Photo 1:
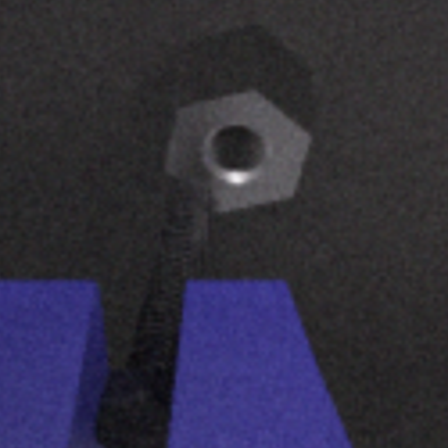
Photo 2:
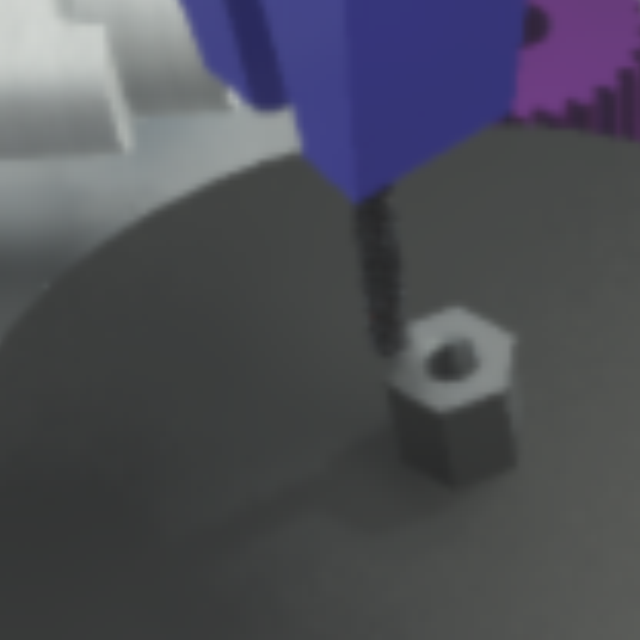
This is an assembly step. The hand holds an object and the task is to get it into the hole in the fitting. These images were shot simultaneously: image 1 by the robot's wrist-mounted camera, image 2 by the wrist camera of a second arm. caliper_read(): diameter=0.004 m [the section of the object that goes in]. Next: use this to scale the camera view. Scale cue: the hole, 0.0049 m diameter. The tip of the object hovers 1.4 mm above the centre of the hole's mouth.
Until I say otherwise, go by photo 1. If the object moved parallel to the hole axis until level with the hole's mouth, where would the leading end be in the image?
[195, 189]
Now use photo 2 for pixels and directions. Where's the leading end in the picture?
[390, 344]
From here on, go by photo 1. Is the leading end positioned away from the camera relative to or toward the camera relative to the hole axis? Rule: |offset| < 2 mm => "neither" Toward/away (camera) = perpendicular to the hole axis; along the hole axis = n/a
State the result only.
away
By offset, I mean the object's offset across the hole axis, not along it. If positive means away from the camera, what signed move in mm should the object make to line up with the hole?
-4.2 mm
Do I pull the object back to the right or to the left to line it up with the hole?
right
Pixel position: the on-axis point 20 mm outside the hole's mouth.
[225, 307]
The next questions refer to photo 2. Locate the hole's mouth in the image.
[449, 358]
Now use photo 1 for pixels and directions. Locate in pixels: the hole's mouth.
[237, 153]
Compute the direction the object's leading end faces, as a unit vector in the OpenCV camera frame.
[0.06, -0.60, 0.80]
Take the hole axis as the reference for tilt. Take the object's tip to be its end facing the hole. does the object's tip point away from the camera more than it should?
yes
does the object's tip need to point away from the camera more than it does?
no
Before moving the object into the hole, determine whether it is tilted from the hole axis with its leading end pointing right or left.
right
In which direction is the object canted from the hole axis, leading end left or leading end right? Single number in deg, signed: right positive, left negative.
4
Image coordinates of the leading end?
[194, 198]
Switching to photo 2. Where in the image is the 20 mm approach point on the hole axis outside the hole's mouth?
[419, 175]
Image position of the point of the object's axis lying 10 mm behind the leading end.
[378, 247]
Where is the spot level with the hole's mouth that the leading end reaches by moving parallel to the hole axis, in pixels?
[392, 355]
